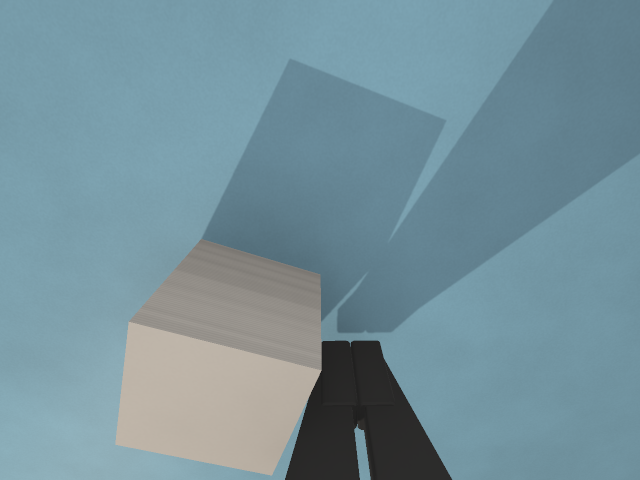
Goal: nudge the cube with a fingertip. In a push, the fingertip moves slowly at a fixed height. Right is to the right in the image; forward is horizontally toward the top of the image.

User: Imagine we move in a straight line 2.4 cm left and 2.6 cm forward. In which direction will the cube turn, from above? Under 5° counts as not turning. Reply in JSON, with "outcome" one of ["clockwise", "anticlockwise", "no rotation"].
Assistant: {"outcome": "anticlockwise"}

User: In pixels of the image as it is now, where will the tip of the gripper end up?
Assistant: [277, 290]
